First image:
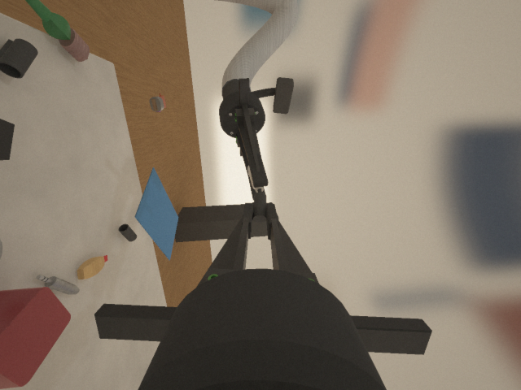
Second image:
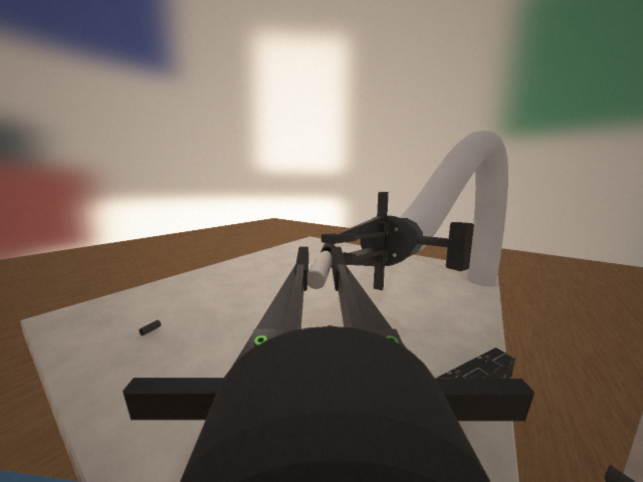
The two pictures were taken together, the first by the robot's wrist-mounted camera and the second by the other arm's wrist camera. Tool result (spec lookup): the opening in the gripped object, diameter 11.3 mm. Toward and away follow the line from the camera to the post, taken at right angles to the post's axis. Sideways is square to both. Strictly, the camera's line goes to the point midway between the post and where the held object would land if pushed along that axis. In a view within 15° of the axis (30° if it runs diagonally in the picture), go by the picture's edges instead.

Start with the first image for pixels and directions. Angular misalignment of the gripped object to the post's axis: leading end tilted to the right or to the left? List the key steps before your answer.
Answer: Leading end at [260, 195]
20 mm back along its center line: [259, 210]
If it were straight, that would be at [264, 209]
The difference has a component of 4.8 px to the left
At about 0.97 px/mm, that's 4.8 / 0.97 = 4.9 mm
Its rear end leans asin(4.9 / 20) = 14° that way, so its leading end points to the right
Answer: right

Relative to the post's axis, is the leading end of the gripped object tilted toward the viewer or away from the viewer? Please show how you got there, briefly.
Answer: If it were straight, the gripped object would be seen about 46° from end-on
It's seen about 51° from end-on
Its rear end leans 51 - 46 = 5° away from the viewer, so its leading end points toward the viewer
Answer: toward

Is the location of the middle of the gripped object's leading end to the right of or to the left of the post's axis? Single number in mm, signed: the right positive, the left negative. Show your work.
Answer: Leading end at [260, 195], post at [260, 192]
Gap along the axis ≈ 4.3 mm
Pushed straight on, it lands at [259, 193]
Its miss has a component of 1.1 px to the left
Scale that way ≈ 0.9 px/mm
Offset = 1.1 / 0.9 = 1.2 mm
Answer: -1.2
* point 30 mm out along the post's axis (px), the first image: [266, 213]
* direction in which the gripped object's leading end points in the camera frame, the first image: [0.04, -0.74, 0.67]
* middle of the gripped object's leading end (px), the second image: [327, 253]
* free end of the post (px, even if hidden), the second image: [327, 254]
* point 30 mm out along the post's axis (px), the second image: [332, 242]
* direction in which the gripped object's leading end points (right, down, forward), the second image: [-0.10, 0.06, -0.99]
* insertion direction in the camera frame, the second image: [-0.23, 0.27, -0.94]
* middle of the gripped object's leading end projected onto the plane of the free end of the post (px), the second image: [327, 255]
